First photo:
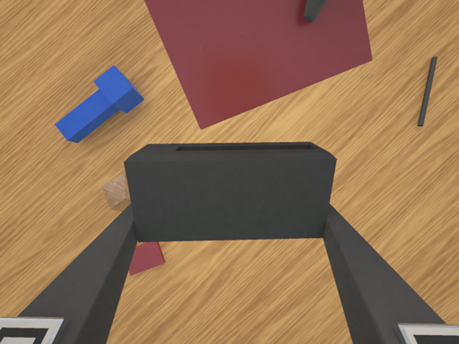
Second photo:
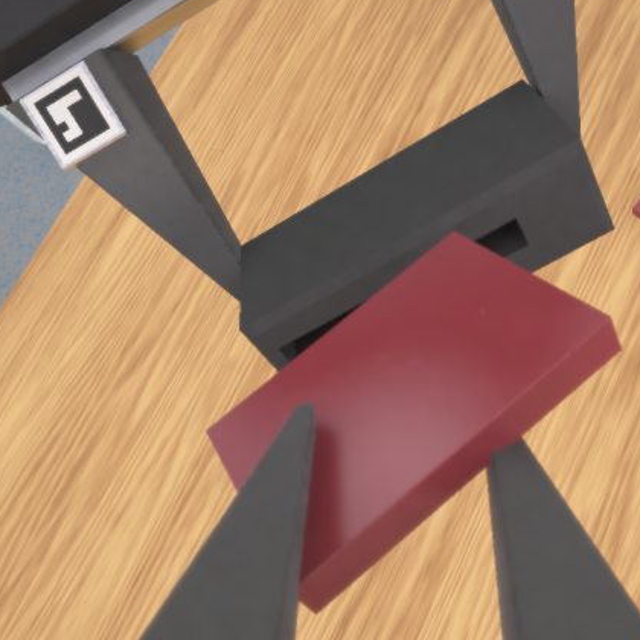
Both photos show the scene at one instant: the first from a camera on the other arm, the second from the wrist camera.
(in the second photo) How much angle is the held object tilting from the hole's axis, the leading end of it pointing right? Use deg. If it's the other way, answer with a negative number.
-21

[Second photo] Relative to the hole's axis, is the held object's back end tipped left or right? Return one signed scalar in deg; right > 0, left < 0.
21

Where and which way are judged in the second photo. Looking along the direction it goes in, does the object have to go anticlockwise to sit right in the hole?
Yes

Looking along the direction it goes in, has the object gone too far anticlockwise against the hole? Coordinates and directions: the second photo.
No

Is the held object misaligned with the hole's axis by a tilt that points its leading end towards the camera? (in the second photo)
No

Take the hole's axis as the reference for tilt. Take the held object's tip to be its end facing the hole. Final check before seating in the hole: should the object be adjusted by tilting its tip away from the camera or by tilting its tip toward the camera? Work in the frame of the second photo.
It should be adjusted by tilting its tip 5° toward the camera.

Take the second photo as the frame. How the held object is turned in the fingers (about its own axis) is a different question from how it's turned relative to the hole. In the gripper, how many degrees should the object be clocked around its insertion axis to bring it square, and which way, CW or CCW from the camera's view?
29° CW

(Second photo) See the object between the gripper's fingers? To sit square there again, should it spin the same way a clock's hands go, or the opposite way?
It should spin the same way as a clock's hands, by 29°.

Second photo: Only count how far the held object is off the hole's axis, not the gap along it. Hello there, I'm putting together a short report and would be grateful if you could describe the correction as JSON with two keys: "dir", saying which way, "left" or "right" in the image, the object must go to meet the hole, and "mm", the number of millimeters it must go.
{"dir": "right", "mm": 12.7}

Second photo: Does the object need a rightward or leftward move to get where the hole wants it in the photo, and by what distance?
Rightward, 12.7 mm

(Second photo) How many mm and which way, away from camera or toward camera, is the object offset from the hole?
8.2 mm toward the camera.
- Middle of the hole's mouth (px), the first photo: (245, 147)
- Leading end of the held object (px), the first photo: (279, 97)
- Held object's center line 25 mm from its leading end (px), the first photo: (253, 12)
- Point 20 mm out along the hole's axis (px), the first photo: (246, 95)
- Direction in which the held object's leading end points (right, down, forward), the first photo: [0.37, 0.88, 0.30]
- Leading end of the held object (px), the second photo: (342, 340)
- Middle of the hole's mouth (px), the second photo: (400, 297)
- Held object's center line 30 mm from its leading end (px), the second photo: (431, 429)
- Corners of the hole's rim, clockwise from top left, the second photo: (277, 348), (516, 217), (529, 244), (296, 370)
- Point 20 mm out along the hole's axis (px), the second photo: (419, 359)
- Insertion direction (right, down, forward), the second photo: [-0.15, -0.61, 0.78]
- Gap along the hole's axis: 19.4 mm
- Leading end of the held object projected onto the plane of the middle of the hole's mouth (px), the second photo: (331, 280)
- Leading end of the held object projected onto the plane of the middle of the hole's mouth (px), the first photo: (275, 155)

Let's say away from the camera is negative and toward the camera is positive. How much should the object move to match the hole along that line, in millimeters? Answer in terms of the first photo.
-10.1 mm

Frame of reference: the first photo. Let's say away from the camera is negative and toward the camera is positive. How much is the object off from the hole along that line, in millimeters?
+10.1 mm
